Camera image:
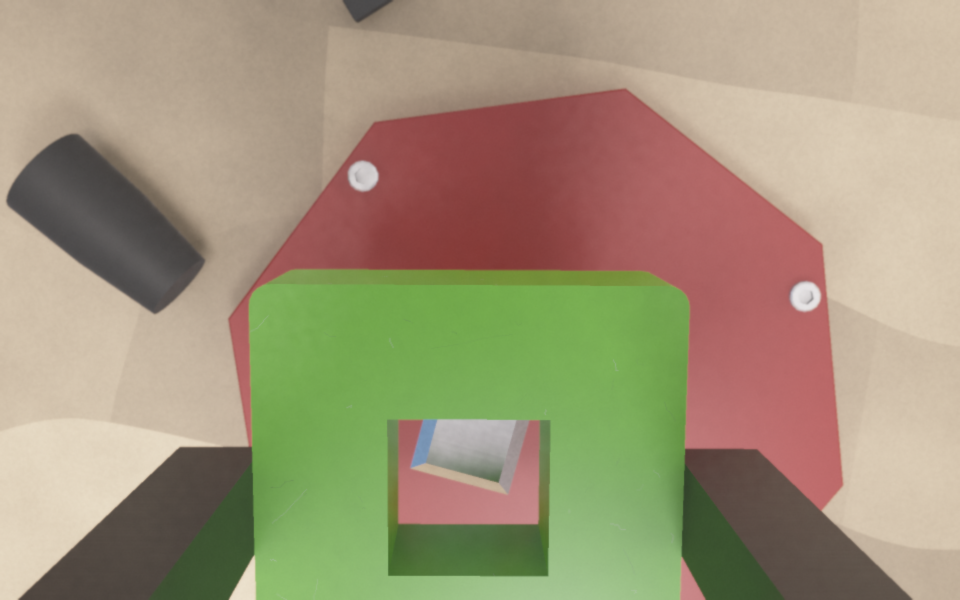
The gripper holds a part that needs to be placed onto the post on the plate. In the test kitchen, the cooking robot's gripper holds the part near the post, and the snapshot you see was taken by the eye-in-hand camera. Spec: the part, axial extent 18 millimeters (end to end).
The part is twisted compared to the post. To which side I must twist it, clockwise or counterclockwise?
Clockwise

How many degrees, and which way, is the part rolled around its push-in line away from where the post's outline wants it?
14.8° counterclockwise.

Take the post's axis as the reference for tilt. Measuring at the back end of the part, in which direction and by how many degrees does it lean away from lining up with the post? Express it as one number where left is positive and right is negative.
-2.0°

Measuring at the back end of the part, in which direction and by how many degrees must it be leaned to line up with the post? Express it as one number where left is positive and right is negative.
+2.0°

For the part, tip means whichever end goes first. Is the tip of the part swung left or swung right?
It's swung left.

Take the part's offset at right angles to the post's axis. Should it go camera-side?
Yes.

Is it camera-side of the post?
No.

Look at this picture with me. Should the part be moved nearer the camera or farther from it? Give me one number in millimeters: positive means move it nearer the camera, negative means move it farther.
+1.1 mm
